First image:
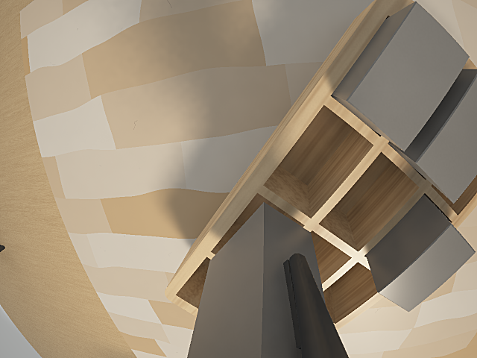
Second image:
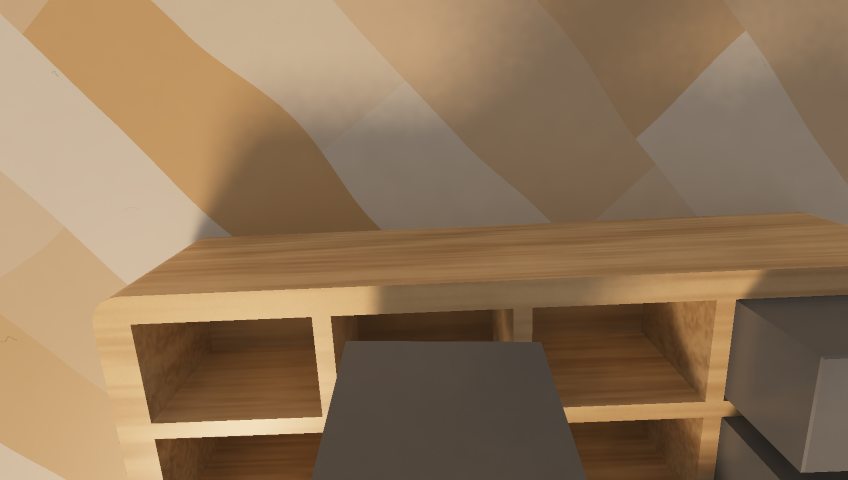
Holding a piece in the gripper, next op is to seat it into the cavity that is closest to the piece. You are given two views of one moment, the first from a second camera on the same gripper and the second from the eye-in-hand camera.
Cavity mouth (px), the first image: (254, 240)
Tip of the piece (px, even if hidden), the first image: (258, 247)
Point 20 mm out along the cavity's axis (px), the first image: (248, 263)
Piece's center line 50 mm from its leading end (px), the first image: (254, 336)
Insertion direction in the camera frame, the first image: [0.20, -0.36, 0.91]
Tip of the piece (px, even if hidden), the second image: (442, 388)
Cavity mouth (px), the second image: (424, 364)
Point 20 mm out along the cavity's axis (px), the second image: (424, 407)
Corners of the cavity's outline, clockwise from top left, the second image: (330, 316), (513, 308), (513, 409), (340, 416)
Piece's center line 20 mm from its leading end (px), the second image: (444, 451)
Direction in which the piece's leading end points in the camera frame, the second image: [0.01, -0.41, 0.91]
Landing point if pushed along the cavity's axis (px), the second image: (440, 366)
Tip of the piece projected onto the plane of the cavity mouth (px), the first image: (260, 235)
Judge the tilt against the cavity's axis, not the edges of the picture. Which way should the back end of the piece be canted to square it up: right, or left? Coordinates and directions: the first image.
It should be canted left.
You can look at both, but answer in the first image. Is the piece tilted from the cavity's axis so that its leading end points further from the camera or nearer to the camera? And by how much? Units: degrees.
Nearer, 4.3 degrees
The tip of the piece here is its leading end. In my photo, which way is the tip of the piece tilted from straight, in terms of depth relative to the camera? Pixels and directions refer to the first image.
Toward the camera
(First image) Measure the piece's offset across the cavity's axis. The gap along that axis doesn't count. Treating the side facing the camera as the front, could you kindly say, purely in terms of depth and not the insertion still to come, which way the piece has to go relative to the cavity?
Toward the back
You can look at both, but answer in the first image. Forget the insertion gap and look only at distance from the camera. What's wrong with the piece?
Too close to the camera.
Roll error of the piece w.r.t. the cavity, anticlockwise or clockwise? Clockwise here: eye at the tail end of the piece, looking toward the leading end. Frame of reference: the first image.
Clockwise
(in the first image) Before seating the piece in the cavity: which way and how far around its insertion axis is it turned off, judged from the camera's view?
clockwise 2.5°
